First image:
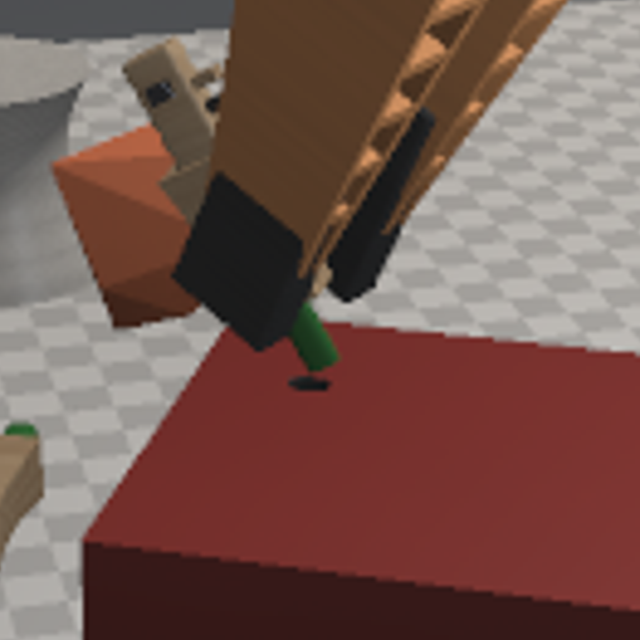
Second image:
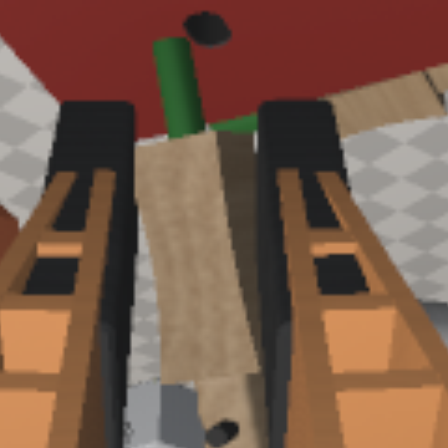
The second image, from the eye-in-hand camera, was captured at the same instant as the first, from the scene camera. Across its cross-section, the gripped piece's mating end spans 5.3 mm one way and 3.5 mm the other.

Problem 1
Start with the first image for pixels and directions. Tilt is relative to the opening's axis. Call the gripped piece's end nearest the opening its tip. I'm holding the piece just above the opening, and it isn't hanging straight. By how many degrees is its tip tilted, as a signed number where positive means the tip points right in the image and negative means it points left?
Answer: 28°
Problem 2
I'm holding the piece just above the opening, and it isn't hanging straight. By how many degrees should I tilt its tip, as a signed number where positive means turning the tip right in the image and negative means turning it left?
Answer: -28°
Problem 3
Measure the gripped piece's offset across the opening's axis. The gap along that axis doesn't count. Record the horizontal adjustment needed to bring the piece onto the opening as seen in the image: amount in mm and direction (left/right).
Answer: 2.3 mm left
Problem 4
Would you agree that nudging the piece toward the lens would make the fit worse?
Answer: No
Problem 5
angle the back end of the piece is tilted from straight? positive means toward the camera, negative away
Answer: -9°
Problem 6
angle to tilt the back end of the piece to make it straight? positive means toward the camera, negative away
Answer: +9°
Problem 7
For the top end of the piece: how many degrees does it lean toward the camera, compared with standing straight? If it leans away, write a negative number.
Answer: -9°
